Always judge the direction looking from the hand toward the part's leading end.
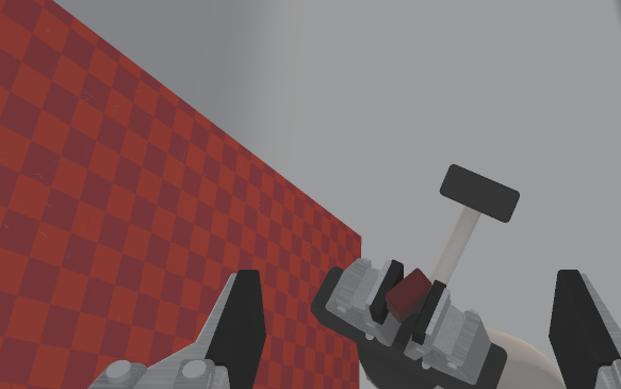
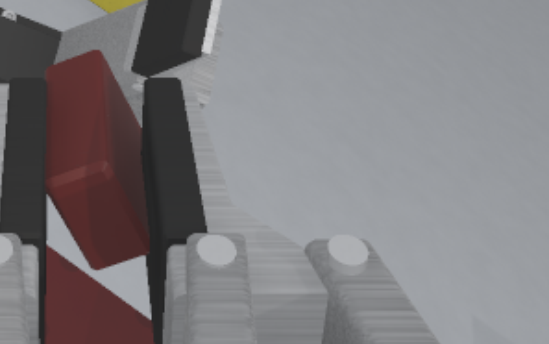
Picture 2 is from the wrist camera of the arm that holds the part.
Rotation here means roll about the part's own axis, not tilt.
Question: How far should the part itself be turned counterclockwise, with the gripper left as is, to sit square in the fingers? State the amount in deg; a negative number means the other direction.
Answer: -24

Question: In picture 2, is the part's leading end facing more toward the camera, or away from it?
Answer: away
